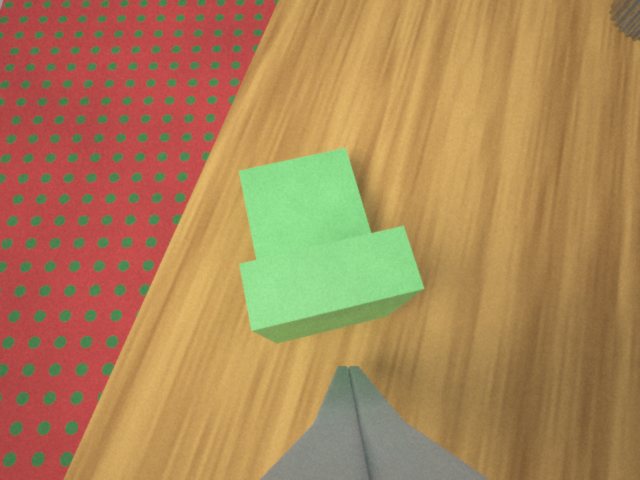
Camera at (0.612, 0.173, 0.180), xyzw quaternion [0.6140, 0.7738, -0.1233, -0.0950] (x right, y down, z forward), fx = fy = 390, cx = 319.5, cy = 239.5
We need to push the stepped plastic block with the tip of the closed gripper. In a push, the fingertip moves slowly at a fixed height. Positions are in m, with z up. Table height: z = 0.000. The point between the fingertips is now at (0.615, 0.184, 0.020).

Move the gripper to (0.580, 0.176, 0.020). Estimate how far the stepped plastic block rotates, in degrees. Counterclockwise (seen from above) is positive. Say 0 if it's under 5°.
9

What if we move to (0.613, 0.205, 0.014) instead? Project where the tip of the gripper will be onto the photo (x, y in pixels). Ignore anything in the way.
(399, 389)

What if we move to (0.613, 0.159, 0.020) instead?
(285, 360)
